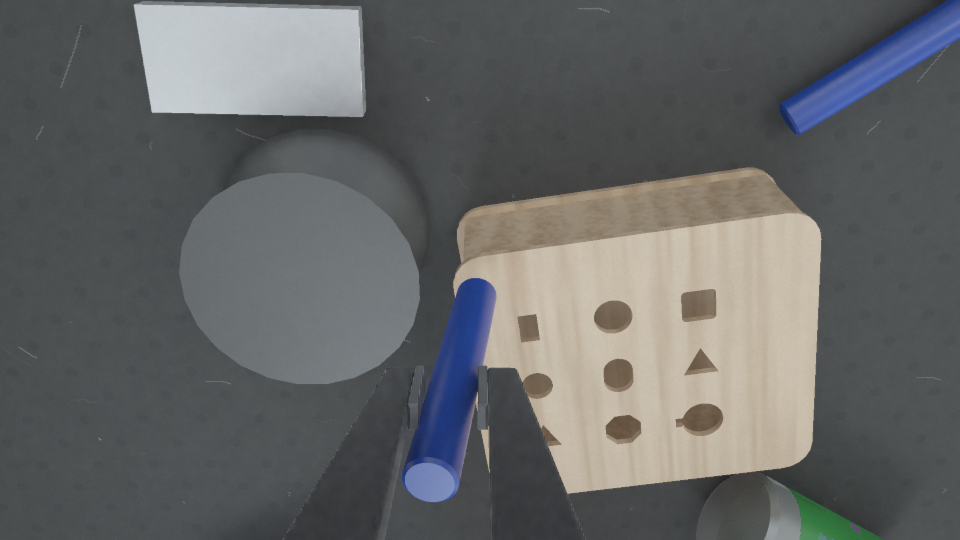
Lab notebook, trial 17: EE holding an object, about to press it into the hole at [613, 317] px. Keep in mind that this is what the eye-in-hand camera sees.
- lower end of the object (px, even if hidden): [477, 294]
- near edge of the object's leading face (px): [474, 279]
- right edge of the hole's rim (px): [632, 314]
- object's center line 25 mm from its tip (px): [463, 348]
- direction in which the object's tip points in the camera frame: [0.12, -0.44, 0.89]
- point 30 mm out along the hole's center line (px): [633, 383]
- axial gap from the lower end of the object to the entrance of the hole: 8.6 mm
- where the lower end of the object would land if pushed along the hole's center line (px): [477, 278]
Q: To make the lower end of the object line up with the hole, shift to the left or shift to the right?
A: right
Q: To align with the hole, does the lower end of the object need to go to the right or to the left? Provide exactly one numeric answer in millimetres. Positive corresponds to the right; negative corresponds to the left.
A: 33.1
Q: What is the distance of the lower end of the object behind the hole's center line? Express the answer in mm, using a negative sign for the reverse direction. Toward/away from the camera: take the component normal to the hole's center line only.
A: -17.4
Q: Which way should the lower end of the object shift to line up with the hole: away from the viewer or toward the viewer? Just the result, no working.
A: away
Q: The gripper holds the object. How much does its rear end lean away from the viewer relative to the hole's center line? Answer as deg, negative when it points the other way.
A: -1
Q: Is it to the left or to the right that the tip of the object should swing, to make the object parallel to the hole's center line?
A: left
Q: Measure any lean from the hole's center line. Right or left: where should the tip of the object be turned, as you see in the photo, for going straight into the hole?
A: left
